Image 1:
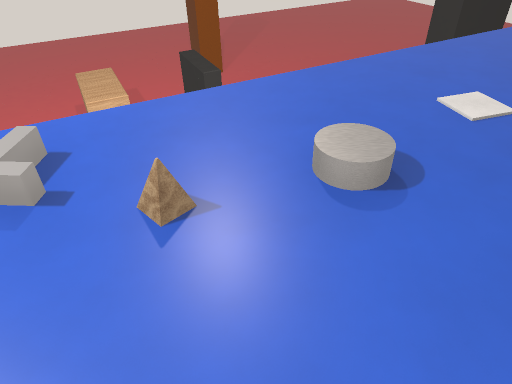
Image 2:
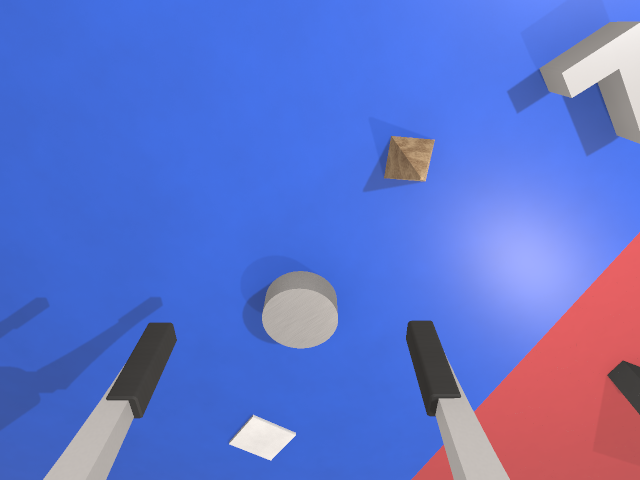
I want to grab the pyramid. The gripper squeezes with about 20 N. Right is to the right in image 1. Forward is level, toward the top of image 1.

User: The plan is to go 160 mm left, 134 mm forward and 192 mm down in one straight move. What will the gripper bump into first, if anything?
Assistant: Nothing
